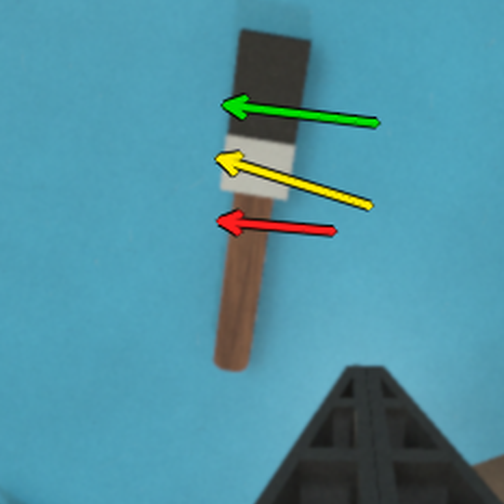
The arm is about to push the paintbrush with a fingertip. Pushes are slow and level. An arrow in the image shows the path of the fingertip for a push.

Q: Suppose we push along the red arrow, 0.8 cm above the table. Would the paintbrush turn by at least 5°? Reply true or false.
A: true

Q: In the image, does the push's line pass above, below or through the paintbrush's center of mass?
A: Below it

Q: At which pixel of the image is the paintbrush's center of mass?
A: (254, 197)

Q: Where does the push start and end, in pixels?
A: From (332, 231) to (221, 221)
